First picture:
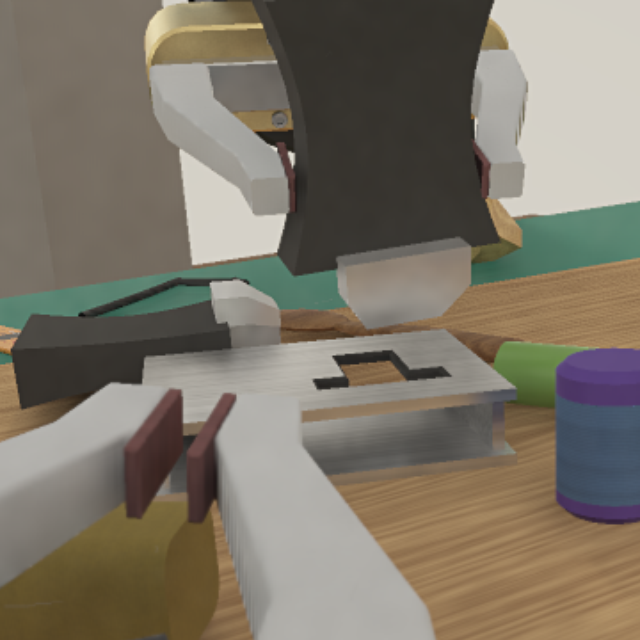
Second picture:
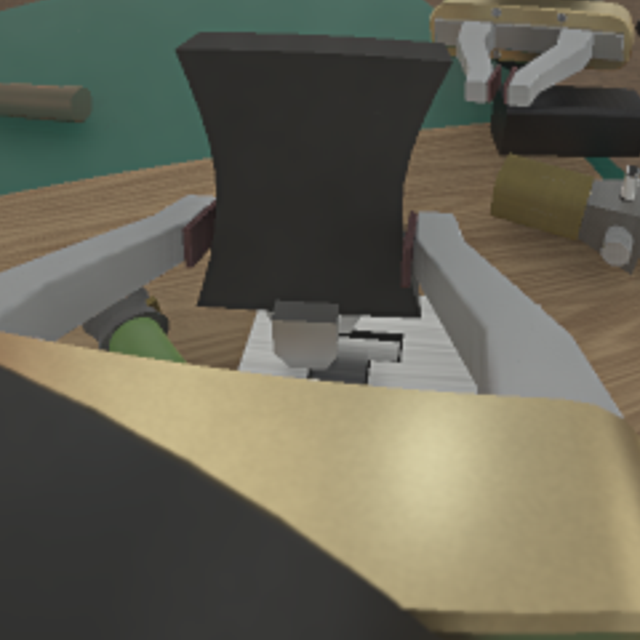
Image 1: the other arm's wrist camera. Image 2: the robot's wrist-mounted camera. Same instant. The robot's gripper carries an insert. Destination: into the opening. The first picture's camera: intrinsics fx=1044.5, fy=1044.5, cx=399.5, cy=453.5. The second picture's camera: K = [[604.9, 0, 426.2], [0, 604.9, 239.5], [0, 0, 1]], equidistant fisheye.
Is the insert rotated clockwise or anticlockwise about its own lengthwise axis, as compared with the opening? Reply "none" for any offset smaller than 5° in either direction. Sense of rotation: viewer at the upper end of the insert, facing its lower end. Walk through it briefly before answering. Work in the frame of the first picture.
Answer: Across its lower end, its midline runs from [355, 315] to [427, 302]
Matched to the opening, that would run from [354, 313] to [428, 304]
So it's rolled about 7° anticlockwise
Final answer: Anticlockwise
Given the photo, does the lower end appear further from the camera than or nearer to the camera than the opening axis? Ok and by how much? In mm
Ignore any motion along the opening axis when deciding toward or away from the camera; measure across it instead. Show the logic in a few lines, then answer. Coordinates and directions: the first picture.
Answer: The first picture: lower end at [392, 309], opening at [373, 367]
The second picture: lower end at [311, 343], opening at [337, 374]
Let g be the gap along the axis, d the offset away from the first picture's camera, and s the offset to the right in the first picture
s ≈ 5.7 mm
In the first picture it looks 14.5 mm out along the axis: 0.97 g + 0.25 d = 14.5
In the second picture it looks 8.7 mm out along the axis: 0.59 g - 0.74 d + 0.32 s = 8.7
Solving: g = 14.4 mm, d = 2.2 mm
Final answer: Further, 2.2 mm
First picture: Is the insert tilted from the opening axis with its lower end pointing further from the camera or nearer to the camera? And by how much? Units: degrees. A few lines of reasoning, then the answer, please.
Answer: If it were straight, the insert would be seen about 79° from end-on
It's seen about 68° from end-on
Its upper end leans 79 - 68 = 11° nearer to the camera, so its lower end points further from the camera
Final answer: Further, 11°
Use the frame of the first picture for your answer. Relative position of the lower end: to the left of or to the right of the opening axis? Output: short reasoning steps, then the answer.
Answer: Lower end at [392, 309], opening at [373, 367]
Gap along the axis ≈ 14.4 mm
Pushed straight in, it lands at [394, 363]
Its miss has a component of 21.8 px to the right
Scale that way ≈ 3.86 px/mm
Offset = 21.8 / 3.86 = 5.6 mm
Final answer: Right
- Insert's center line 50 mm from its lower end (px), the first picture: [381, 107]
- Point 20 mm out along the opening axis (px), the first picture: [368, 289]
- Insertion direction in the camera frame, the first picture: [0.05, 0.94, 0.33]
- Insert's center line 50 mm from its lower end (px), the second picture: [311, 162]
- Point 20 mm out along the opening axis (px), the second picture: [333, 327]
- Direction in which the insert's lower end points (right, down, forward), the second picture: [-0.10, 0.86, 0.50]
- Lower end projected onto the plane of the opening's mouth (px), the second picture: [315, 376]
